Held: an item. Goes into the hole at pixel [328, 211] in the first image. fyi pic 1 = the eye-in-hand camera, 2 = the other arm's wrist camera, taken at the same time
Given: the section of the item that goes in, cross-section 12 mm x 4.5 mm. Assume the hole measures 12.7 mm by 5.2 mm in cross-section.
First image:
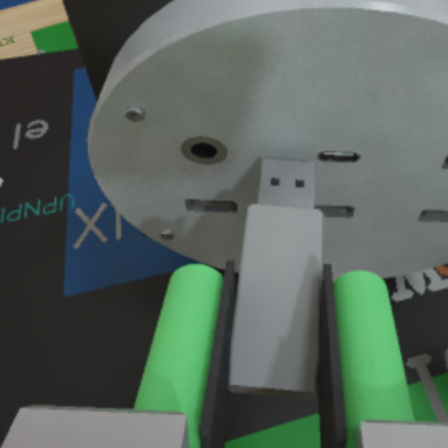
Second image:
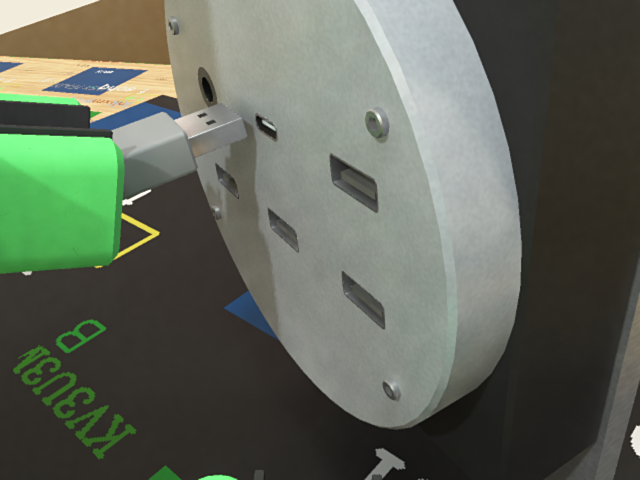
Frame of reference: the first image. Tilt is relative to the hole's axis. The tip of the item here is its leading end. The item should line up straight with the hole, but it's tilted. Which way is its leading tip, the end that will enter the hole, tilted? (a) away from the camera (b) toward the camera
b
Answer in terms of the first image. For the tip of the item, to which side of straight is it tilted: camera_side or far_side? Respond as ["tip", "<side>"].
["tip", "camera_side"]
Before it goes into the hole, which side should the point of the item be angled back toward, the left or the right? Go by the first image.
It should be angled back toward the left.
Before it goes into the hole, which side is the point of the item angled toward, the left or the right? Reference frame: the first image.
It's angled toward the right.
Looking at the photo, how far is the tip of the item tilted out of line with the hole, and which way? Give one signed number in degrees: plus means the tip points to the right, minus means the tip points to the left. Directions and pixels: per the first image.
3°
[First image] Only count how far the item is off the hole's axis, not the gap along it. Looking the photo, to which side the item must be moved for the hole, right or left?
Right
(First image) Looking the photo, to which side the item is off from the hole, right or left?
Left
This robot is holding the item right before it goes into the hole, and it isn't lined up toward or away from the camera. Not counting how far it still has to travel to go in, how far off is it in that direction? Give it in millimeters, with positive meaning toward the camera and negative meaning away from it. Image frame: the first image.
+23.7 mm
